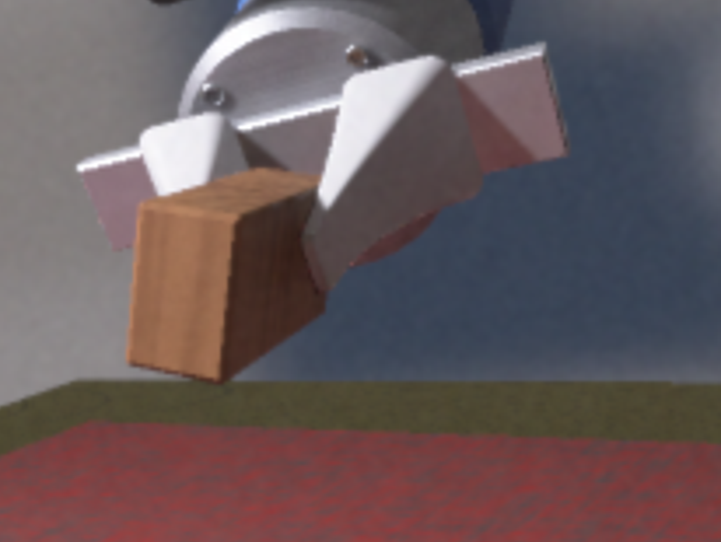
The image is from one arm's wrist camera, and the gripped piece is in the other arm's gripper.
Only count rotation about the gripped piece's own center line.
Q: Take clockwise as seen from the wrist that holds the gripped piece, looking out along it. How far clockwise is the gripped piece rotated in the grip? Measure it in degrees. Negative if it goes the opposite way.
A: -19.5
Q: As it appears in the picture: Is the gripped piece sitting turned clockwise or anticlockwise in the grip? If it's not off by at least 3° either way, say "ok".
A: Clockwise
